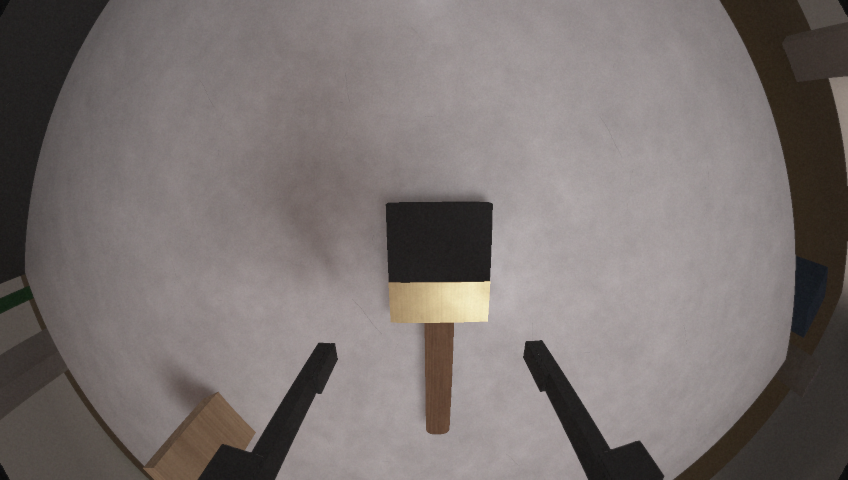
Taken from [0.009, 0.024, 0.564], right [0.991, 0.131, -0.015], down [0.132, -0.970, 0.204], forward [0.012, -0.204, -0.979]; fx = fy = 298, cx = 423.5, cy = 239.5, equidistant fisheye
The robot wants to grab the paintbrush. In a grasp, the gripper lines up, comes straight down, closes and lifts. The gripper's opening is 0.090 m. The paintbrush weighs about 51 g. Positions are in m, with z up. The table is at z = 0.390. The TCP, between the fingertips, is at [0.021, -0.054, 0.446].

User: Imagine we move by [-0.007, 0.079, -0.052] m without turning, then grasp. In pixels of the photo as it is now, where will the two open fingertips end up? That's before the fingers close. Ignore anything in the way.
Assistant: [358, 180] and [513, 178]

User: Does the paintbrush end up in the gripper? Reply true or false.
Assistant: false
